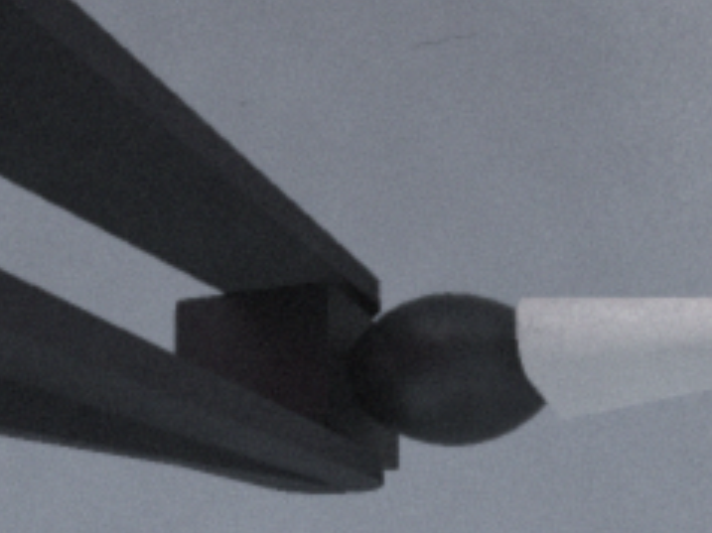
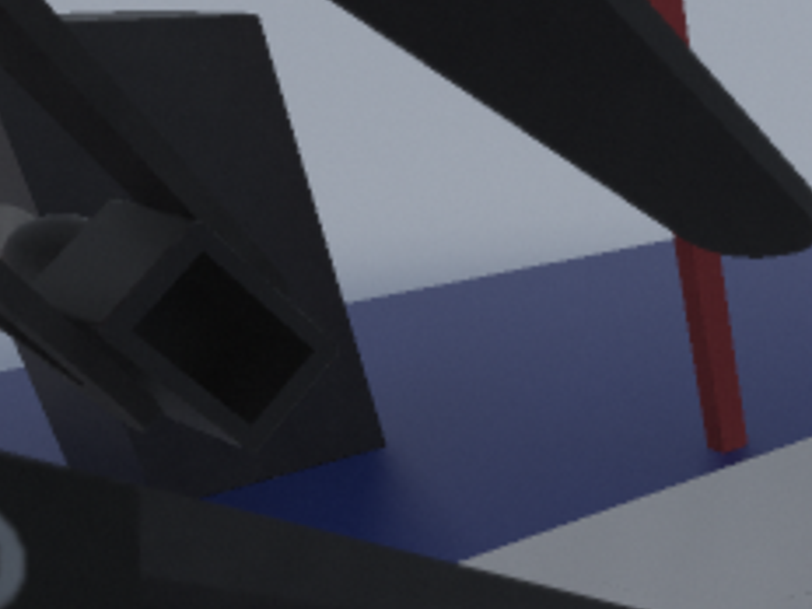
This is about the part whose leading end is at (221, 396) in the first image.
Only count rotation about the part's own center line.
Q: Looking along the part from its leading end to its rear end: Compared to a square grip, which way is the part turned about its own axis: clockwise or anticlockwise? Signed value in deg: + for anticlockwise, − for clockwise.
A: 5

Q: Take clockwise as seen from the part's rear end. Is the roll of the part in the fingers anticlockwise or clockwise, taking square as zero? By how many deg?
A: clockwise, 5°
